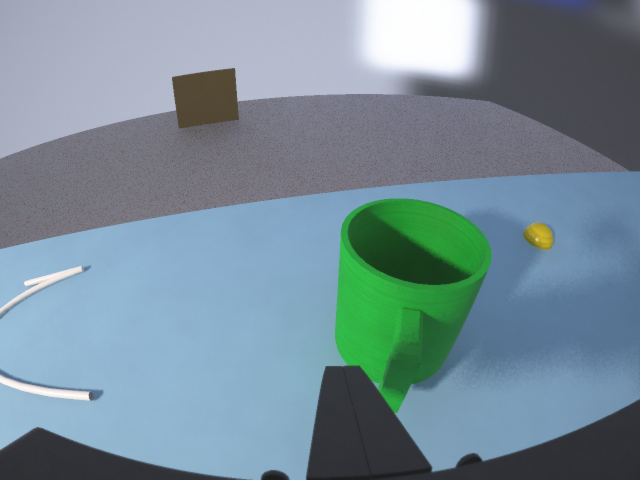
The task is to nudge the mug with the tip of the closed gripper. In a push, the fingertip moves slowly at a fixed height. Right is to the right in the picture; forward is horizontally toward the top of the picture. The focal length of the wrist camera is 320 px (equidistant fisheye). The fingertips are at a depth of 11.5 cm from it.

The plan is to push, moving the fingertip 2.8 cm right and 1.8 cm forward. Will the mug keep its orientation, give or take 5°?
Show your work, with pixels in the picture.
The push goes from [342, 384] to [405, 345].
In the picture, it goes mostly right.
The center of mass is at [402, 307]. Projected to the push's height, it's at [411, 270].
The push's line passes below the center of mass.
Pushing right, below the center of mass, turns it counterclockwise.
Answer: No
